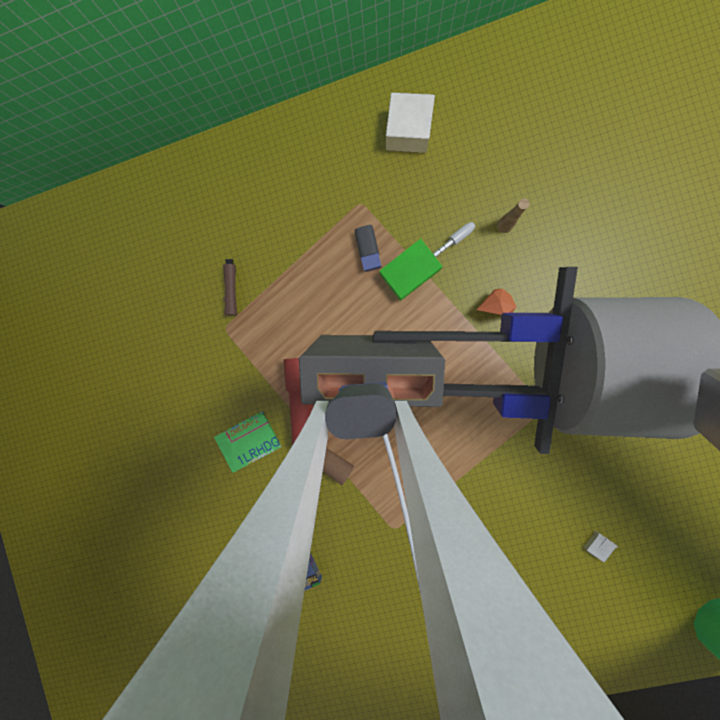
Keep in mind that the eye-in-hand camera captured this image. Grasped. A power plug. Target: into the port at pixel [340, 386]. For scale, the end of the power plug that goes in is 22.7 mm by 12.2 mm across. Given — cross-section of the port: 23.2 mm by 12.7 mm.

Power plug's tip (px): (365, 395)
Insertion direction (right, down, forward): [0.06, -0.26, 0.96]
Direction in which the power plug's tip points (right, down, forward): [0.05, -0.03, 1.00]
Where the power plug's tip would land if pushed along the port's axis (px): (365, 394)
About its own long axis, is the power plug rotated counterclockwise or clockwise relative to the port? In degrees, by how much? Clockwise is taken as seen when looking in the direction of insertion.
5° counterclockwise
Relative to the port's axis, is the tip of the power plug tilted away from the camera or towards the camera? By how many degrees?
13° away
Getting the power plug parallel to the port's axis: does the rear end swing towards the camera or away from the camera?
Away
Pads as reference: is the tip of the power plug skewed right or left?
Right
